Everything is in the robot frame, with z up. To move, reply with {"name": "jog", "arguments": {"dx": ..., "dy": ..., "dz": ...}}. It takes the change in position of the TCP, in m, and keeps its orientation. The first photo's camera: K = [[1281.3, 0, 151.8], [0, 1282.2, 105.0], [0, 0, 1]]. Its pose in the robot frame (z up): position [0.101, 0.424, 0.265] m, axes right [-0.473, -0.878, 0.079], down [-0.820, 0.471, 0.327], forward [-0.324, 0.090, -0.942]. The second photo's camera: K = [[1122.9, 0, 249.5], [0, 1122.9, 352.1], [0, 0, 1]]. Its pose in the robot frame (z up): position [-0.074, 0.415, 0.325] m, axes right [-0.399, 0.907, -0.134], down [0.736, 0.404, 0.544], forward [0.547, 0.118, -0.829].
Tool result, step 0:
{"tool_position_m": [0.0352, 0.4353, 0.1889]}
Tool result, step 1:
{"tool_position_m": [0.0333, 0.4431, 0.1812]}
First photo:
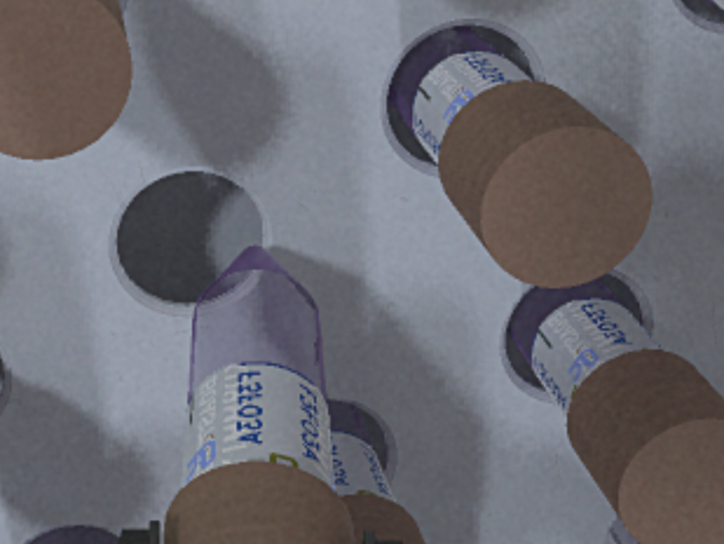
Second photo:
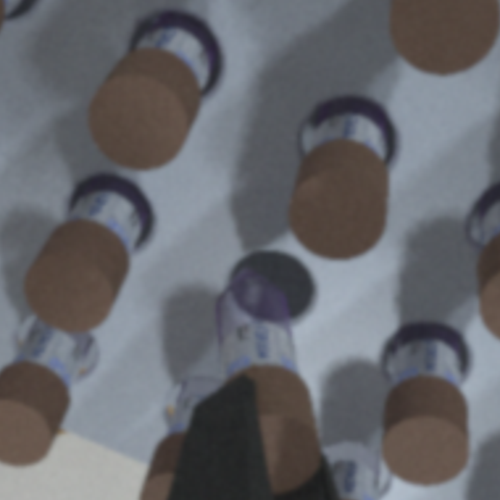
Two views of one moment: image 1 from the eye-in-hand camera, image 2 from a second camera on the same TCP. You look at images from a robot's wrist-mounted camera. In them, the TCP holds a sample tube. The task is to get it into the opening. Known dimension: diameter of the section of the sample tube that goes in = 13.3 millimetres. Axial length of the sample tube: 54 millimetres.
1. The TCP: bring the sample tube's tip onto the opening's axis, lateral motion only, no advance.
{"name": "jog", "arguments": {"dx": 0.0032, "dy": 0.0060, "dz": 0.0000}}
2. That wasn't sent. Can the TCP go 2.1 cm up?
{"name": "jog", "arguments": {"dx": 0.0000, "dy": 0.0000, "dz": 0.0210}}
